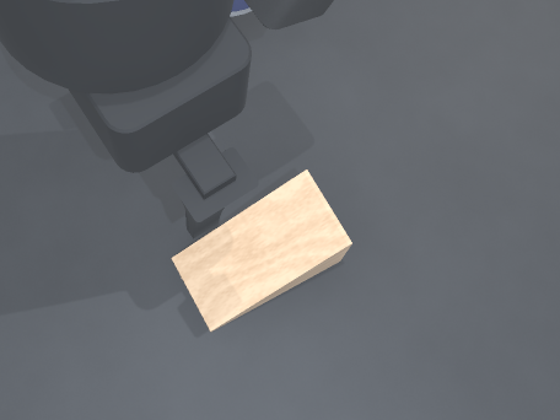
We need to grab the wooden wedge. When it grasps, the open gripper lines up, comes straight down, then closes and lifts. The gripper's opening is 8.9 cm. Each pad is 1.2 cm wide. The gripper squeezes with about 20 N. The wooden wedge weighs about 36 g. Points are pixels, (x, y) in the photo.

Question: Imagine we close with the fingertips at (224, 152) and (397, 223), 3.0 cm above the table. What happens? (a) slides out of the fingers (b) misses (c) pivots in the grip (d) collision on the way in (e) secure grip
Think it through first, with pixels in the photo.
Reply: Way in: clear.
The fingers overlap it by 0.6 cm from their tips.
They meet a corner or a slope.
That's too steep for friction to hold.
Answer: a
